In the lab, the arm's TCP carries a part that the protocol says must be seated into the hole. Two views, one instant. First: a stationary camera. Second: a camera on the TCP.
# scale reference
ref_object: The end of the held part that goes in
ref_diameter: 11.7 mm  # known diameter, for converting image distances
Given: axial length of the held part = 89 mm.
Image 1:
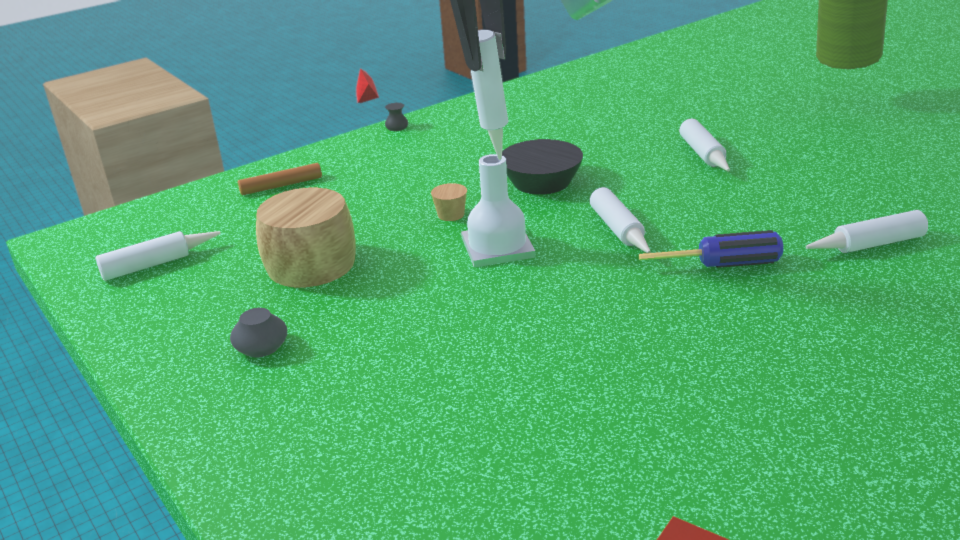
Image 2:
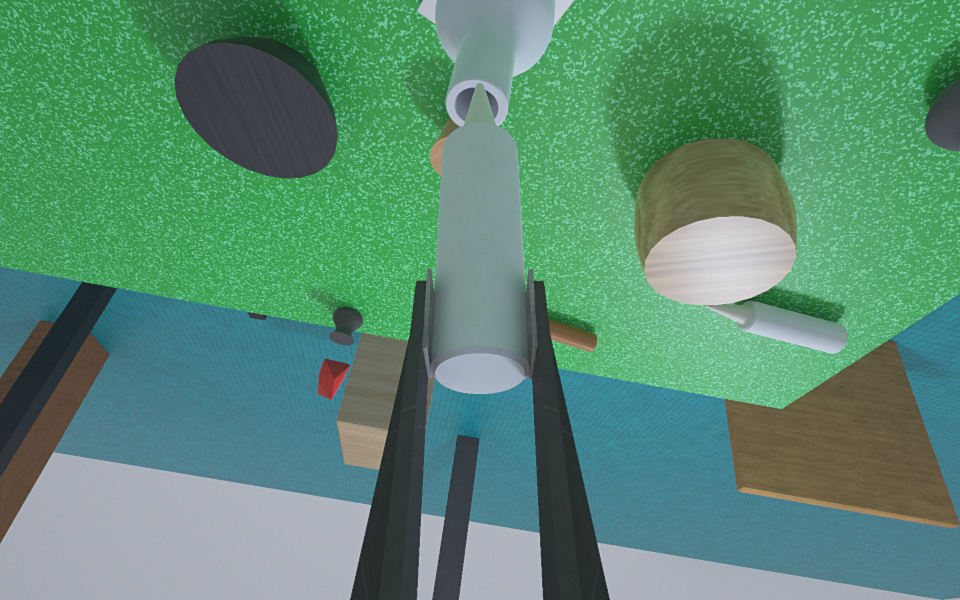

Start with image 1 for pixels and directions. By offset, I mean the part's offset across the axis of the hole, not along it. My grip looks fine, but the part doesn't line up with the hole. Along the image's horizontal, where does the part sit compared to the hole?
To the right of it.
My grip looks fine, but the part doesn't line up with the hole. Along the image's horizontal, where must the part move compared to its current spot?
To the left of it.
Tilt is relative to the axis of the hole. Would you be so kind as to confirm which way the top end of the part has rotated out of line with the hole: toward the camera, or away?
Toward
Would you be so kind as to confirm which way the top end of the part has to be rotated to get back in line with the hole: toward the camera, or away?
Away
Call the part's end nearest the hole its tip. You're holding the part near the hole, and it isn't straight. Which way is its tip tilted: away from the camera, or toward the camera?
away
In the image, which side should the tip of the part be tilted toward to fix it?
Left
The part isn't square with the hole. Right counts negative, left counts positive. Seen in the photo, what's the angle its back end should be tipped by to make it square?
-5°
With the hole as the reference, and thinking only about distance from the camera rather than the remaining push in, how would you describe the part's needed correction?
Further from the camera
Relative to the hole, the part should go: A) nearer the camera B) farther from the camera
B
